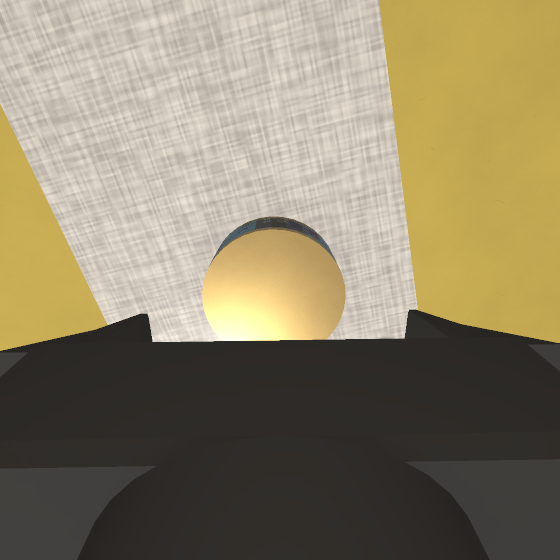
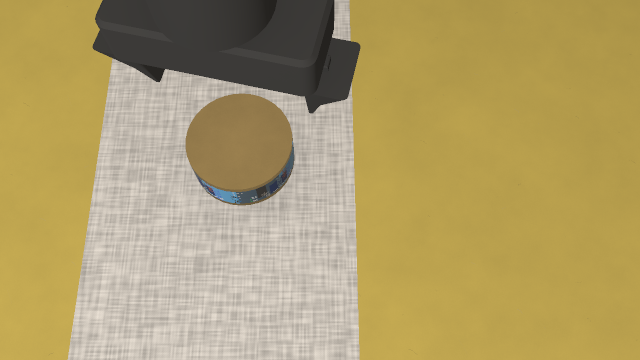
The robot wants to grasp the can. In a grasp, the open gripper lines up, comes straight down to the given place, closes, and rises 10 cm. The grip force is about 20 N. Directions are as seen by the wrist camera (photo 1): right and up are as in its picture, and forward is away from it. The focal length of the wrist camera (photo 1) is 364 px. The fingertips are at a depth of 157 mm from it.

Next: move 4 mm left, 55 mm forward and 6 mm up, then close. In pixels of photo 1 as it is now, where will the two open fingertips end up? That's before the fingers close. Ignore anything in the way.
(178, 307) and (367, 304)

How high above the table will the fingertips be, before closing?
40 mm

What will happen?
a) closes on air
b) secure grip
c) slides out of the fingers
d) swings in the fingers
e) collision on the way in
a

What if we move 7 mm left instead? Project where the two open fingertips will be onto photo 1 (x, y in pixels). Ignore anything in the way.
(134, 330) and (390, 326)

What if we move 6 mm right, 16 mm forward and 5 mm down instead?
(175, 335) and (406, 331)

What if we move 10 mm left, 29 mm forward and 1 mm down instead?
(152, 323) and (367, 320)

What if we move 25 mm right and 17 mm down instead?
(208, 369) and (463, 365)
